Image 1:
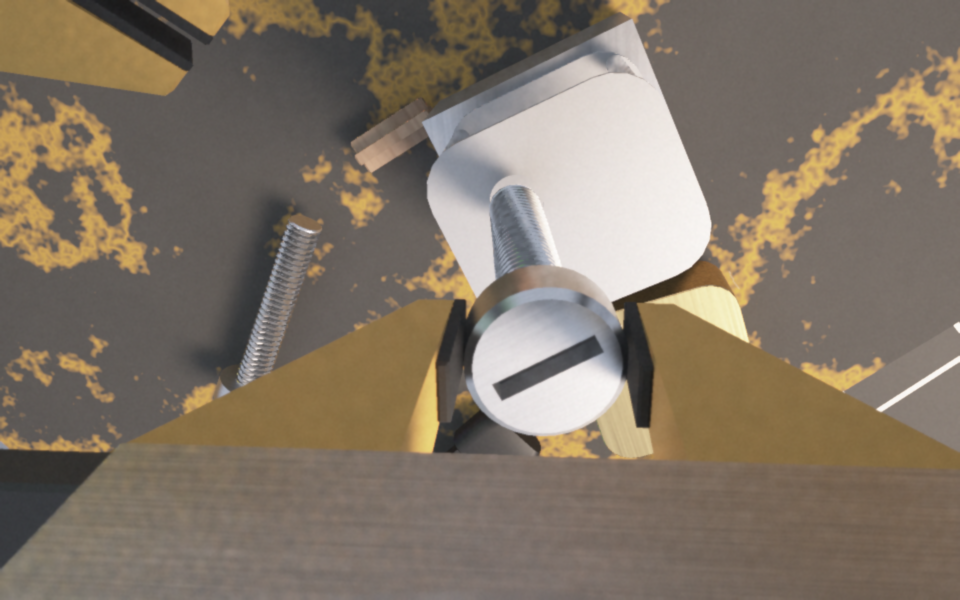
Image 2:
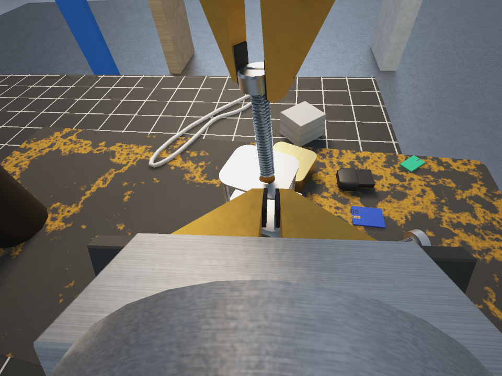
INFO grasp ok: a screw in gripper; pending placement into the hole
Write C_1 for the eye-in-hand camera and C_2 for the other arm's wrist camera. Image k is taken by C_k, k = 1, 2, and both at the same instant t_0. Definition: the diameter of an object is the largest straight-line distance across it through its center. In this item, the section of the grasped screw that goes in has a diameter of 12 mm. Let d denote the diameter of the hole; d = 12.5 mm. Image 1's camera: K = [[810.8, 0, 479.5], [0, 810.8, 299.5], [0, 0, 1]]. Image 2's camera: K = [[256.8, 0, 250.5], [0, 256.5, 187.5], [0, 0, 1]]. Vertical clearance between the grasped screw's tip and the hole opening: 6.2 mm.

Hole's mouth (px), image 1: (516, 201)
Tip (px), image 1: (515, 208)
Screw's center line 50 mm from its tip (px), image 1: (532, 292)
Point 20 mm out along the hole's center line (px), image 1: (513, 226)
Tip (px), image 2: (267, 172)
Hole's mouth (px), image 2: (267, 178)
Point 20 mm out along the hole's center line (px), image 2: (266, 159)
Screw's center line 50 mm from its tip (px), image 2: (261, 113)
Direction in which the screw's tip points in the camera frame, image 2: [0.12, 0.70, 0.70]
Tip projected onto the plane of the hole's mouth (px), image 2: (267, 178)
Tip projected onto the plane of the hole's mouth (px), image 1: (516, 201)
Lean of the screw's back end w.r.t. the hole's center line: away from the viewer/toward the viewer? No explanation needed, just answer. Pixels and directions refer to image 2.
Away
